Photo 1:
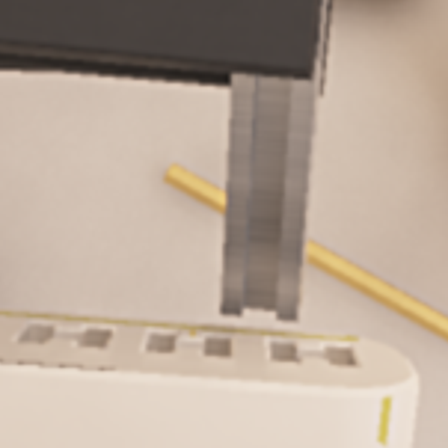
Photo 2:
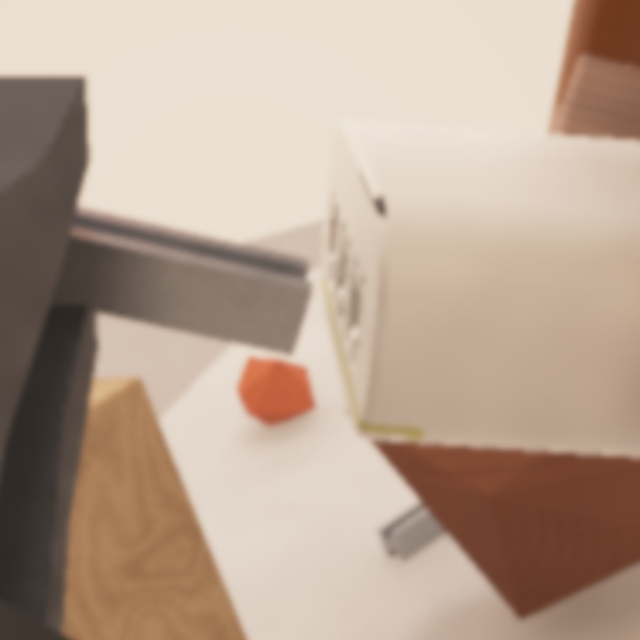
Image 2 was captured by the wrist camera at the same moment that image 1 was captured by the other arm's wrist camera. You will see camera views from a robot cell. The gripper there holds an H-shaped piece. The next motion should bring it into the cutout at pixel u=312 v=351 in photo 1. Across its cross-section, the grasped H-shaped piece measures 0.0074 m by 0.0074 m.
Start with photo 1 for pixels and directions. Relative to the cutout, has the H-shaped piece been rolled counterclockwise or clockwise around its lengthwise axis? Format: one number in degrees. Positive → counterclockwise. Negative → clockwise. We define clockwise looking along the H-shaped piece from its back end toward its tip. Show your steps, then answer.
Across its tip, its midline runs from (225, 300) to (300, 308)
Matched to the cutout, that would run from (225, 302) to (300, 306)
So it's rolled about 7° clockwise
So: -7

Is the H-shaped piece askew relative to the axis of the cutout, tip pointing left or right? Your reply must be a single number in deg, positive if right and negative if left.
+1

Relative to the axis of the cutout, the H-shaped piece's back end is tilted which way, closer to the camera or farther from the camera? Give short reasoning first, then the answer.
If it were straight, the H-shaped piece would be seen about 78° from end-on
It's seen about 68° from end-on
Its back end leans 78 - 68 = 10° closer to the camera, so its tip points farther from the camera
So: Closer

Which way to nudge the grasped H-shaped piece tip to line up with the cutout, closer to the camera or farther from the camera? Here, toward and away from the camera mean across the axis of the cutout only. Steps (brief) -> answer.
Photo 1: tip at (262, 304), cutout at (312, 351)
Photo 2: tip at (301, 307), cutout at (331, 238)
Let g be the gap along the axis, d the offset away from photo 1's camera, and s the offset to the right in photo 1
s ≈ -5.1 mm
In photo 1 it looks 4.1 mm out along the axis: 0.97 g + 0.25 d + 0.01 s = 4.1
In photo 2 it looks 7.0 mm across the axis (down is positive): 0.94 d - 0.34 s = 7.0
Solving: g = 2.8 mm, d = 5.6 mm
So: Closer
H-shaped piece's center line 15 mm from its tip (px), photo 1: (272, 153)
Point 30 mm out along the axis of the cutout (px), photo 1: (345, 17)
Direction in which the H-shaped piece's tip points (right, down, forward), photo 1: [-0.06, 0.91, 0.40]
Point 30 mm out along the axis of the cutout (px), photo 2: (35, 217)
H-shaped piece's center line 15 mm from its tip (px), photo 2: (154, 273)
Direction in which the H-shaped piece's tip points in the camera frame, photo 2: [0.97, 0.22, 0.11]
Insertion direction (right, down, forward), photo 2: [1.00, 0.07, 0.03]
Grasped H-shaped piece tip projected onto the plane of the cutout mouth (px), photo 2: (329, 309)
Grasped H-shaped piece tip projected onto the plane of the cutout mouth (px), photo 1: (260, 332)
